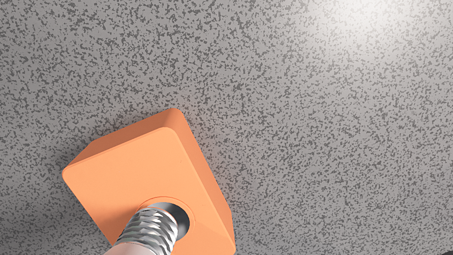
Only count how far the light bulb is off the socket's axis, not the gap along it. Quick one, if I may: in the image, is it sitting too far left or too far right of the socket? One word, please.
left
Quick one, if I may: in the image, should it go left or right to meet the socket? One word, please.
right
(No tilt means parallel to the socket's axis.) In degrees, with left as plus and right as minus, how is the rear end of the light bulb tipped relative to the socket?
+9°
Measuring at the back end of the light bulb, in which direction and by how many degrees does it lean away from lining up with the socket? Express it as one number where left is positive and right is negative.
+9°
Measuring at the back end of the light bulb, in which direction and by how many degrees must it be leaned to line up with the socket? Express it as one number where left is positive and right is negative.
-9°
